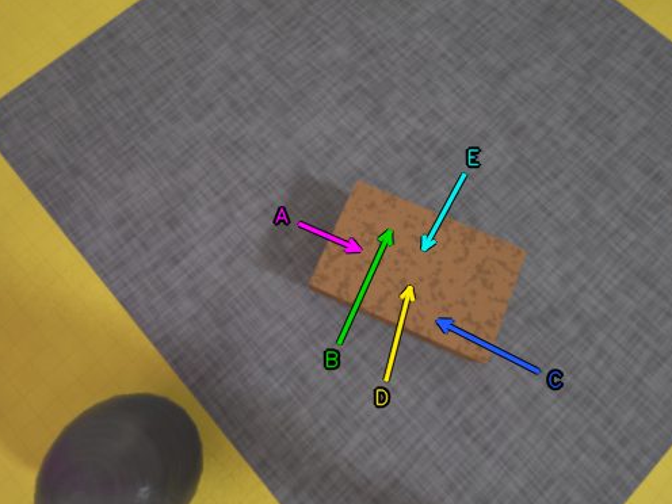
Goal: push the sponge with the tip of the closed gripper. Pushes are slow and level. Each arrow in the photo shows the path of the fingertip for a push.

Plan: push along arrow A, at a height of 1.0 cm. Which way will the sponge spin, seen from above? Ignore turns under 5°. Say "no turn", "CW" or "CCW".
no turn
